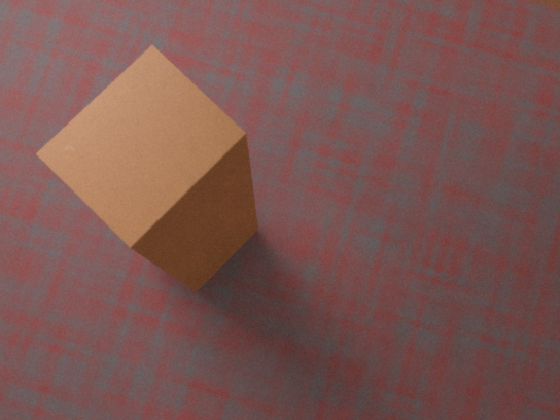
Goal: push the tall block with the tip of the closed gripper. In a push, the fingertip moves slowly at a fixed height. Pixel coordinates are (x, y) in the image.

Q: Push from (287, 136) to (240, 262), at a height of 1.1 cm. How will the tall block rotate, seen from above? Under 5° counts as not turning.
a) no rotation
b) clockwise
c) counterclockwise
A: b

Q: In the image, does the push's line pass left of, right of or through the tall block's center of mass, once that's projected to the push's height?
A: Right of it

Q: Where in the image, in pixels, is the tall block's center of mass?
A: (180, 202)
